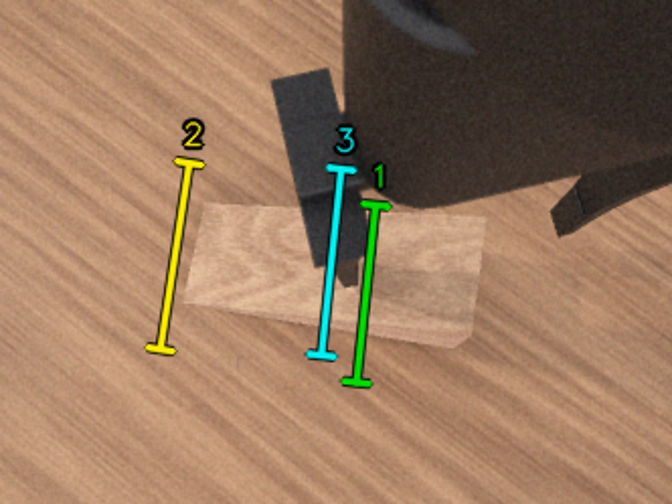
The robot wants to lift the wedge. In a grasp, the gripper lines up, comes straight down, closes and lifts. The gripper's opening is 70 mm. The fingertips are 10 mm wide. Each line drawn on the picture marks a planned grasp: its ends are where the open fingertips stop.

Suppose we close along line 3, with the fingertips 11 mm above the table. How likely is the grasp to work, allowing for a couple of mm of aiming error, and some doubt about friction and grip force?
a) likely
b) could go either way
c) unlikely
a
